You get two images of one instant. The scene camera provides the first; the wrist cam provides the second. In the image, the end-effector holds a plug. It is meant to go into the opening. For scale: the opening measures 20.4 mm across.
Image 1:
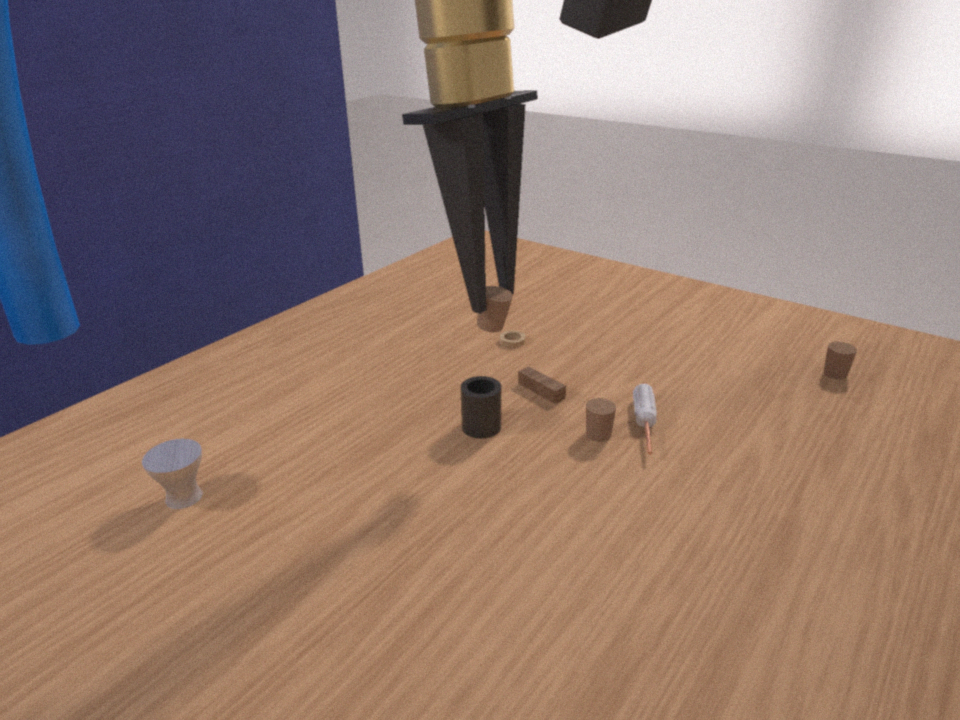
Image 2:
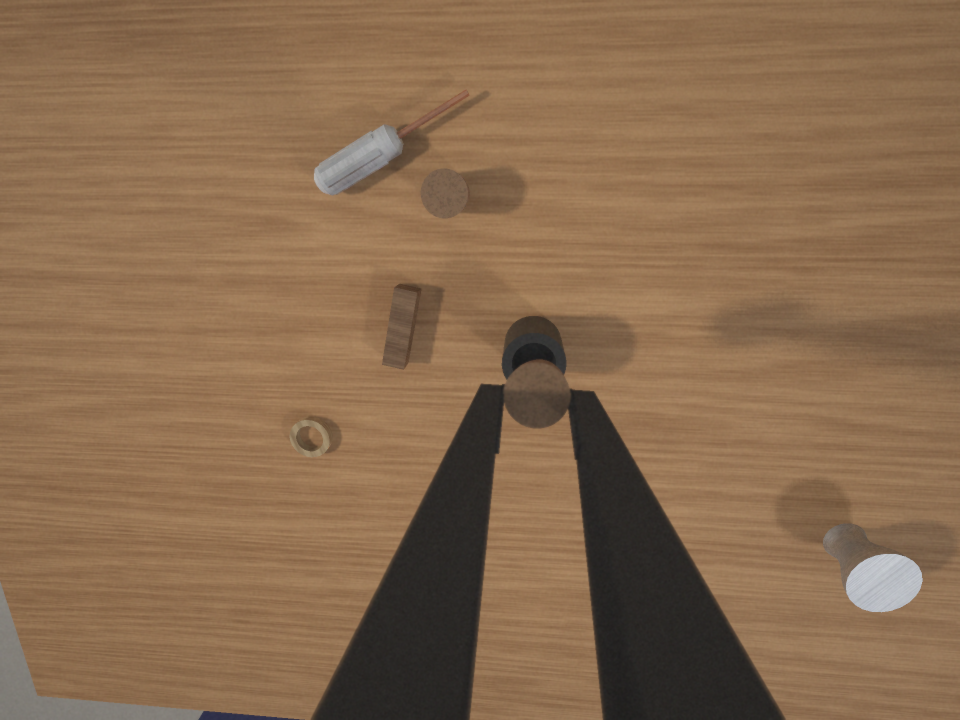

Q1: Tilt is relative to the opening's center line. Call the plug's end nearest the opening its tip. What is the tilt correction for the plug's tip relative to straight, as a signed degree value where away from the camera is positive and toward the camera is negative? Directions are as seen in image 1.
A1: -4°
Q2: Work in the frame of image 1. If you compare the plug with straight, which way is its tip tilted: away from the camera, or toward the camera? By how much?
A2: Away from the camera, 4 degrees
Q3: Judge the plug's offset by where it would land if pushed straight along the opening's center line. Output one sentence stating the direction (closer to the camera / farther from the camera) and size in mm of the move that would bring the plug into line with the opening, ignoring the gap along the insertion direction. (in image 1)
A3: Move it 6 mm farther from the camera.
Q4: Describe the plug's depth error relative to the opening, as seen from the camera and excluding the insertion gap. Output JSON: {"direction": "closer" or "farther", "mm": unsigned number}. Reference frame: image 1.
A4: {"direction": "closer", "mm": 6}
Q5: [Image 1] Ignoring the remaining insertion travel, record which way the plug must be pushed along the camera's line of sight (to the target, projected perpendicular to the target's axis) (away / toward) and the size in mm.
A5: Away, 6 mm
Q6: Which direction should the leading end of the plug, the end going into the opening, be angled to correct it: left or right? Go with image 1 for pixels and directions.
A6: right
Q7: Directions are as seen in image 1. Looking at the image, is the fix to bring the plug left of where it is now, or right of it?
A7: The fix is to bring it left.
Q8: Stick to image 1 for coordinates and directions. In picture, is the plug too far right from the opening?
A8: Yes
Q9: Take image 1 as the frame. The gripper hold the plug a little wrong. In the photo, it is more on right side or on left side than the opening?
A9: Right side
